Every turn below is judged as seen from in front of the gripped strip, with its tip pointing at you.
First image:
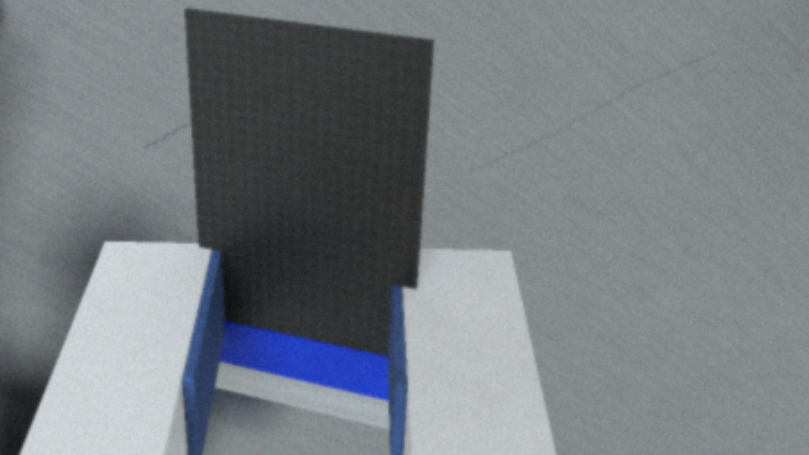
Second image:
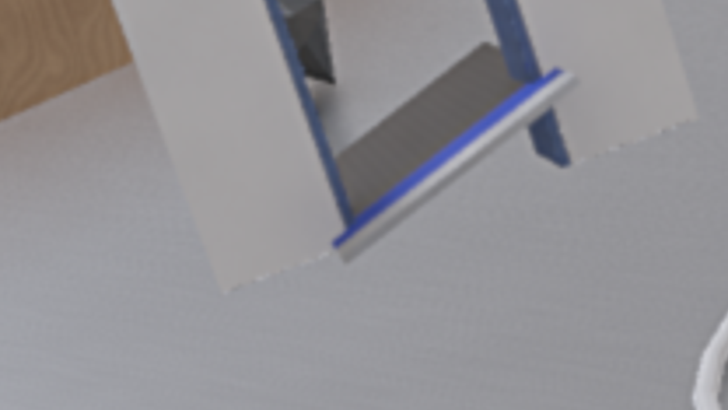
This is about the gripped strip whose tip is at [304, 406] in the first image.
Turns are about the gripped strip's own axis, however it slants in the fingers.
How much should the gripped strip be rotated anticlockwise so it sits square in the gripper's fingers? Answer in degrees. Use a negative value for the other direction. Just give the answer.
-18
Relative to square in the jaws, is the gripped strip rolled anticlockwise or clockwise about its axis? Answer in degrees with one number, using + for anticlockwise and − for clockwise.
18
